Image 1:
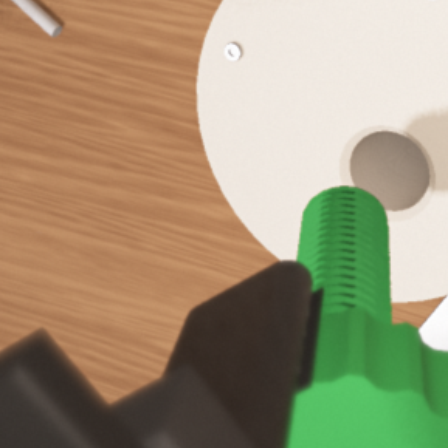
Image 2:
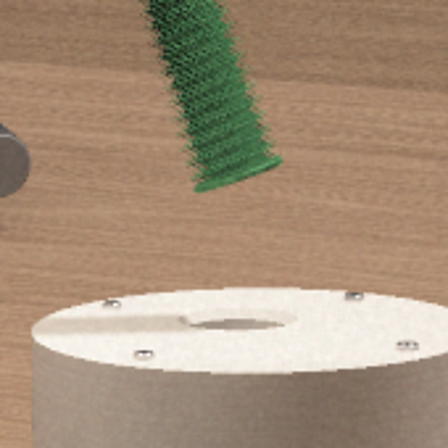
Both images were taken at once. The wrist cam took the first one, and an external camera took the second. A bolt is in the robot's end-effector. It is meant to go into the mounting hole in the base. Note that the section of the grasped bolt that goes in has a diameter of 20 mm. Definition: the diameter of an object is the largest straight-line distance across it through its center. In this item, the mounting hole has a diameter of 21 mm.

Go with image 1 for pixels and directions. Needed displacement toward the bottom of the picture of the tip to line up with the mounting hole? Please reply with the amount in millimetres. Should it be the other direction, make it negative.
0.0

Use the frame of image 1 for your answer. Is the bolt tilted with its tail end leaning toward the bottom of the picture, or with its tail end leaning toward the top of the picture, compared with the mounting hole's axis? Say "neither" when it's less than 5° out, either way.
neither

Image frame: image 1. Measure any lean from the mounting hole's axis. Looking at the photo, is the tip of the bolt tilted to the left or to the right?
To the left.

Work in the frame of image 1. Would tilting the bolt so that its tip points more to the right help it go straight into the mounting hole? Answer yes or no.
yes
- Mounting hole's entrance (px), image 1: (386, 175)
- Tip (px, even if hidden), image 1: (345, 224)
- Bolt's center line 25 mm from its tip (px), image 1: (342, 282)
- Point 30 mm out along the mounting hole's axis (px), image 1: (344, 226)
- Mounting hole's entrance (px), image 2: (238, 318)
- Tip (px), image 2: (239, 178)
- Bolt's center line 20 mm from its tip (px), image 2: (209, 86)
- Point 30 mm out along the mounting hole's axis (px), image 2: (239, 175)
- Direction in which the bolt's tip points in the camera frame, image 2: [0.33, 0.93, 0.13]
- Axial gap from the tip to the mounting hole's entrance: 29.3 mm
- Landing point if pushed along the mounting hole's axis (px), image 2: (238, 318)
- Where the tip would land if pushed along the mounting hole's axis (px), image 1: (386, 175)

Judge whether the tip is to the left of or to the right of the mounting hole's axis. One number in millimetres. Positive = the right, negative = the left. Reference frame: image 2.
0.0

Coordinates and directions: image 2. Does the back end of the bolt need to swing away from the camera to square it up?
No

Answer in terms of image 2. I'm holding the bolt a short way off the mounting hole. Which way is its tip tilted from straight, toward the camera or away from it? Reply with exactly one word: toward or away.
toward
